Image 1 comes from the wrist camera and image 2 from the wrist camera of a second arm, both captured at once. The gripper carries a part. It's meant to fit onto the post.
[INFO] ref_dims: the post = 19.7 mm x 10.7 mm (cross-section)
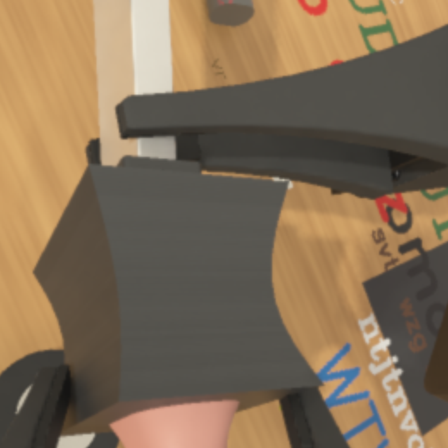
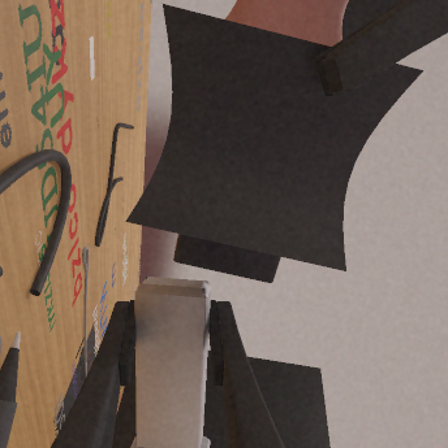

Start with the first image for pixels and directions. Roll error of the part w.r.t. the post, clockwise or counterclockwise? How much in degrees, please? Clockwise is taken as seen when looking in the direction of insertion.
counterclockwise, 8.2°
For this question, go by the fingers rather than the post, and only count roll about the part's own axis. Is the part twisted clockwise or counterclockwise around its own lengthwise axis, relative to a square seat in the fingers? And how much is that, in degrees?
clockwise, 24.7°
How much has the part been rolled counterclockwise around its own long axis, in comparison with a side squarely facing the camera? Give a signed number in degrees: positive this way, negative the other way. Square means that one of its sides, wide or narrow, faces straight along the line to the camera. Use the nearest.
-24.3
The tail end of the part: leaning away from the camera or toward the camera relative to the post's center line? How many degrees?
toward, 9.7°
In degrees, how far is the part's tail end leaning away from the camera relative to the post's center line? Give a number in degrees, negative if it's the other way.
-9.7
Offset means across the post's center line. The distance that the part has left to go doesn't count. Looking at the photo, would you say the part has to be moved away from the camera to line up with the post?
Yes
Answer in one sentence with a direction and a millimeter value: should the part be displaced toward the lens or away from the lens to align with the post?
It should be displaced 14 mm away from the lens.
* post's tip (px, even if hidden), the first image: [138, 188]
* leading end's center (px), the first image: [140, 189]
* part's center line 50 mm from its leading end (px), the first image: [170, 404]
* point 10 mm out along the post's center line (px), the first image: [140, 228]
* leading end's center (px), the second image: [221, 263]
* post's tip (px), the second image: [174, 282]
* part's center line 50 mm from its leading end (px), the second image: [275, 63]
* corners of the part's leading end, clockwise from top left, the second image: [175, 245], [264, 265], [273, 284], [172, 262]
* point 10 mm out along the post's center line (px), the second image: [175, 246]
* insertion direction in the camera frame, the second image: [-0.03, 0.92, 0.39]
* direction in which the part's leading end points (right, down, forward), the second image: [-0.22, 0.89, 0.40]
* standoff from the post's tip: 4 mm
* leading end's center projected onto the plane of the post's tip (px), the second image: [220, 278]
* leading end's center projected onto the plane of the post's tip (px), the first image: [140, 169]
